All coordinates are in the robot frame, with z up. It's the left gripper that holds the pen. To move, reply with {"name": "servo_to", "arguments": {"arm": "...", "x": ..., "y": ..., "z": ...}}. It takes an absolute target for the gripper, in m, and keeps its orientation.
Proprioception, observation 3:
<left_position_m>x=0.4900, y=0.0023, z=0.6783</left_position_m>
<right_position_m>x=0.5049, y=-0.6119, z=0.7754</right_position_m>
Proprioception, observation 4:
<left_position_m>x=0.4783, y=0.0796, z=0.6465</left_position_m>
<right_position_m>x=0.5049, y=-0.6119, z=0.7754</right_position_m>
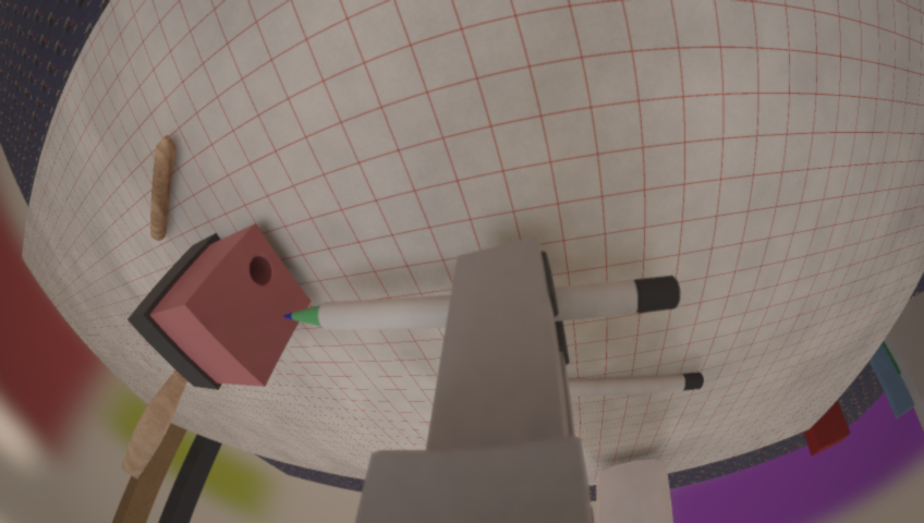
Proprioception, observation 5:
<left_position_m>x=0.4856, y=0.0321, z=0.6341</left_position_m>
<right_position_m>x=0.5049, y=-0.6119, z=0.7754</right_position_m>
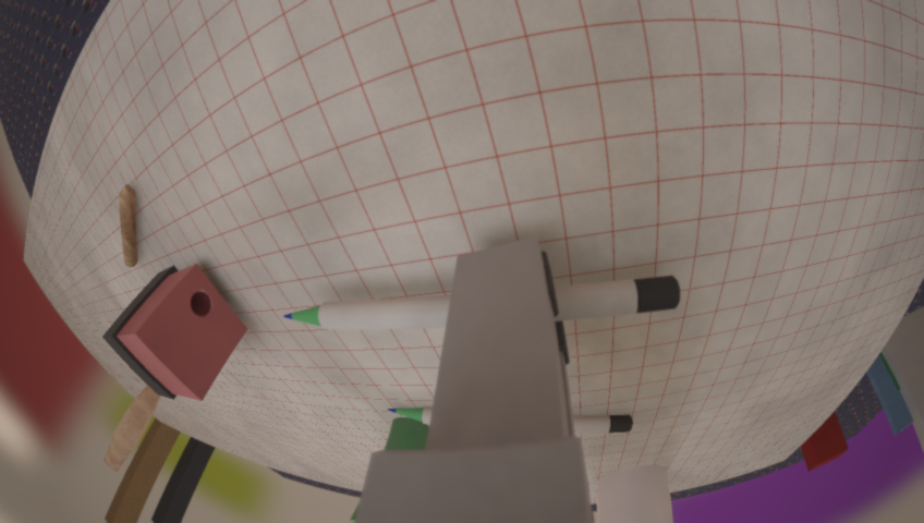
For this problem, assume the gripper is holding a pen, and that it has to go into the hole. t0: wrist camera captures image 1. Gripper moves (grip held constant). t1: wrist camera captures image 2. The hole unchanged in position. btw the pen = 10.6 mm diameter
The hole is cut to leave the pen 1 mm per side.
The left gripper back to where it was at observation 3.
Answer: {"name": "servo_to", "arguments": {"arm": "left", "x": 0.4900, "y": 0.0023, "z": 0.6783}}
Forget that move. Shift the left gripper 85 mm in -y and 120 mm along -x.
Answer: {"name": "servo_to", "arguments": {"arm": "left", "x": 0.3656, "y": -0.0529, "z": 0.6341}}
